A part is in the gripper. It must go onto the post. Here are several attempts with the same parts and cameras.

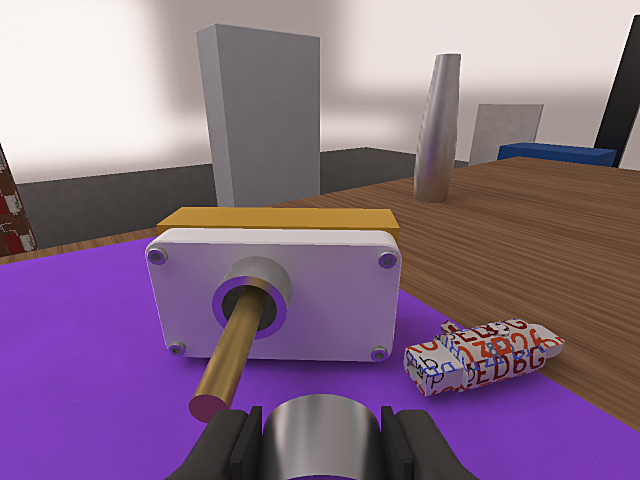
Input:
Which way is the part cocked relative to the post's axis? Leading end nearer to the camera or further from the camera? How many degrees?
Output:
Nearer, 3 degrees
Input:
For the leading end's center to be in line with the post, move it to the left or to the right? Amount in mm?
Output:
Left, 25 mm
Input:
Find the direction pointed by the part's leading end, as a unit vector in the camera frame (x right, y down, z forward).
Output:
[0.00, -0.46, 0.89]
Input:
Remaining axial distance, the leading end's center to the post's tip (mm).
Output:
4 mm

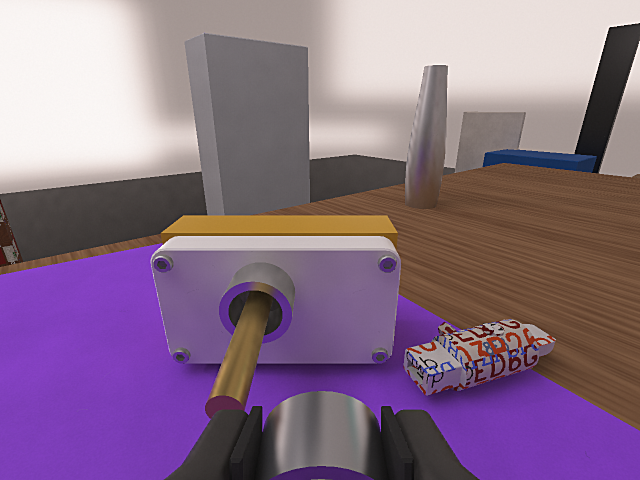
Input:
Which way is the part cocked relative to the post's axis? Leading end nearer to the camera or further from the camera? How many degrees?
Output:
Nearer, 1 degree
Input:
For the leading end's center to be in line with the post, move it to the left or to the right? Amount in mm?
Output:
Left, 22 mm
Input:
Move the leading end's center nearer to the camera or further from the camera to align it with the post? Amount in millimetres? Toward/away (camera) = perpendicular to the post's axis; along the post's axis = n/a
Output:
Further, 4 mm
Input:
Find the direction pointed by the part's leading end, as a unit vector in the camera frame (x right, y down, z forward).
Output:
[0.00, -0.40, 0.92]
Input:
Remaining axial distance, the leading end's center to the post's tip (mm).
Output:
6 mm

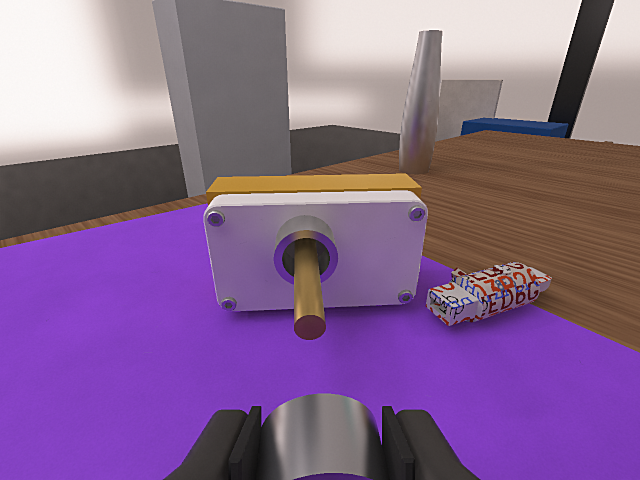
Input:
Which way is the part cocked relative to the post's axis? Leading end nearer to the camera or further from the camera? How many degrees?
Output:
0 degrees
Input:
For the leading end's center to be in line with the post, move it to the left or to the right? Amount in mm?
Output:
Left, 1 mm
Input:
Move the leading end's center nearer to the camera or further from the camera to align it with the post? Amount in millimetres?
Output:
Nearer, 5 mm
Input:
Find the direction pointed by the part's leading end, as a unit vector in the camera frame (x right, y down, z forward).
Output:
[-0.07, -0.45, 0.89]
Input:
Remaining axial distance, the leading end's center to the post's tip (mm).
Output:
28 mm

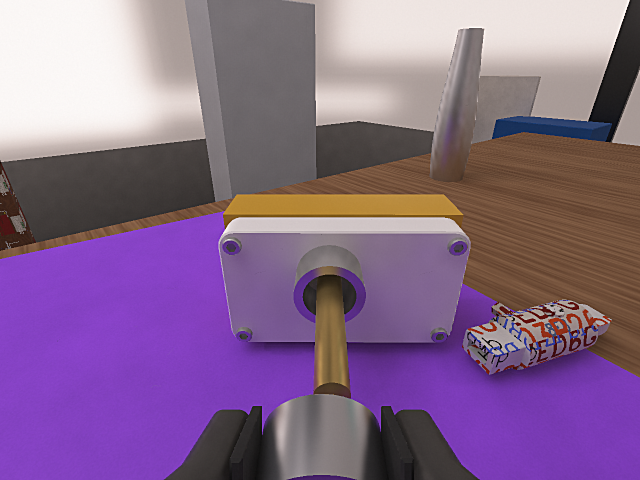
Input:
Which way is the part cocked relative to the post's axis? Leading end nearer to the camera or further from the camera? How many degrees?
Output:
0 degrees
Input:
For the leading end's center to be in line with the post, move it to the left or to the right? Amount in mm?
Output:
Right, 2 mm
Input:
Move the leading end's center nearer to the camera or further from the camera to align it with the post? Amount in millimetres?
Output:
0 mm
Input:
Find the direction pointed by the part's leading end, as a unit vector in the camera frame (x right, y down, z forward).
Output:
[0.00, -0.46, 0.89]
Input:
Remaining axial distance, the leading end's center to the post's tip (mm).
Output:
9 mm

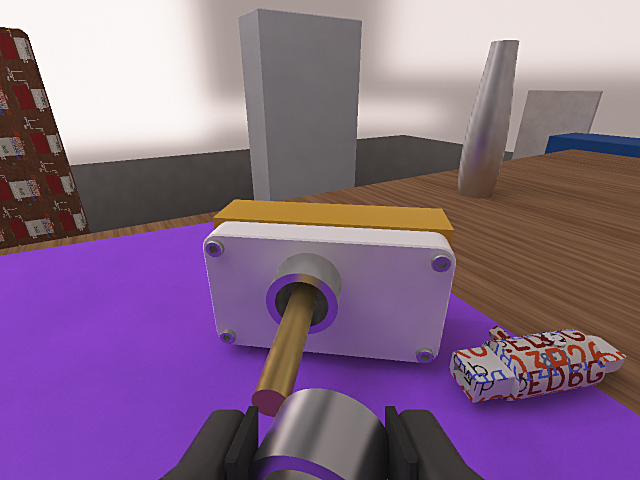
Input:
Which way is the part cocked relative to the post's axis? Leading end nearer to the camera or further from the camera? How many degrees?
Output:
Further, 1 degree
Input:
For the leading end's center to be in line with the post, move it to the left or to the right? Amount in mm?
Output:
Left, 15 mm
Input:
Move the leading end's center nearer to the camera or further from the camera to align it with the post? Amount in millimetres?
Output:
Further, 3 mm
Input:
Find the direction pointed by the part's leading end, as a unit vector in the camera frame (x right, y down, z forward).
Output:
[0.31, -0.37, 0.88]
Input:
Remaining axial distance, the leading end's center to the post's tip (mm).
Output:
6 mm

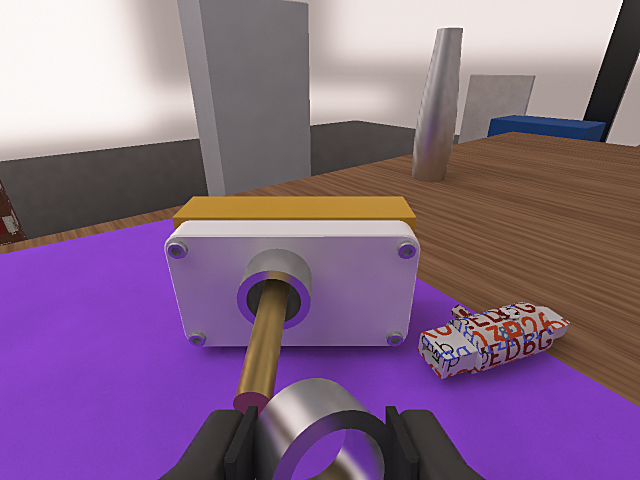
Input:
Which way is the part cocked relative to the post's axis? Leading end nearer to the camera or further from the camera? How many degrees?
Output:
Further, 29 degrees
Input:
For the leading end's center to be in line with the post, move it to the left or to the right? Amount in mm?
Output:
Left, 13 mm
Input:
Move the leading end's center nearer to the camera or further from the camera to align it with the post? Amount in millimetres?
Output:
Further, 2 mm
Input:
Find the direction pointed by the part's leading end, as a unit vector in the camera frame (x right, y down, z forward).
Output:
[-0.40, -0.01, 0.92]
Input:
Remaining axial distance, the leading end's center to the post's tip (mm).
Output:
8 mm

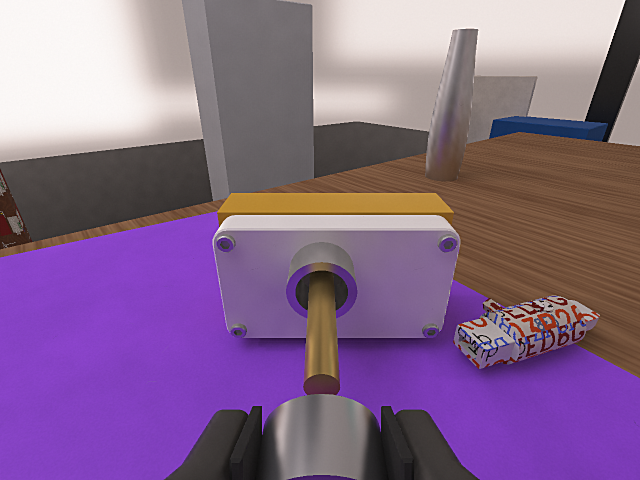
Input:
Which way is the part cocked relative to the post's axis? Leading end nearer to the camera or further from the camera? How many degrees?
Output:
0 degrees
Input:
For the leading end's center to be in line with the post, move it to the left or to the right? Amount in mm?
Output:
0 mm
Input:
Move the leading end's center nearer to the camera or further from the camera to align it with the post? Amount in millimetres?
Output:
0 mm
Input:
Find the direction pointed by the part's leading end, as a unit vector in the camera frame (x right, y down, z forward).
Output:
[0.00, -0.46, 0.89]
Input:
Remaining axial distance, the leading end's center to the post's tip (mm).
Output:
12 mm

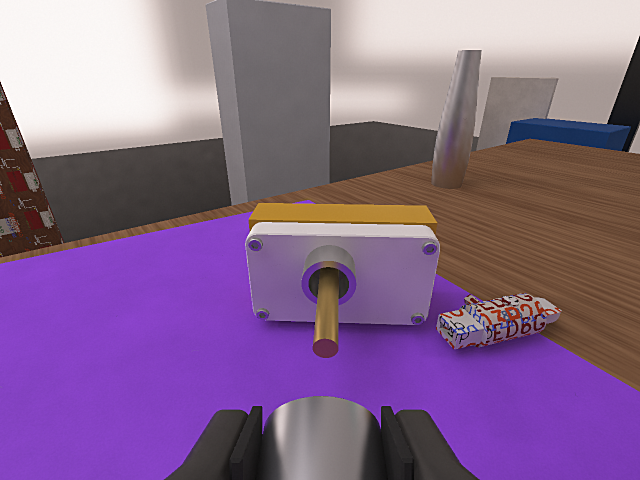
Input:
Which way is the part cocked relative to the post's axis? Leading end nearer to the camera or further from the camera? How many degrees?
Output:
Nearer, 2 degrees
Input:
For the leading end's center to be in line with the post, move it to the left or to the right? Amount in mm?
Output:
0 mm
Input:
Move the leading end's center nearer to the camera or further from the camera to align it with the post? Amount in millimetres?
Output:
Further, 17 mm
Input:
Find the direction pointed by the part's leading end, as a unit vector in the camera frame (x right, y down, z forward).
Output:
[0.01, -0.50, 0.87]
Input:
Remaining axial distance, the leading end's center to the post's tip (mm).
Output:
42 mm
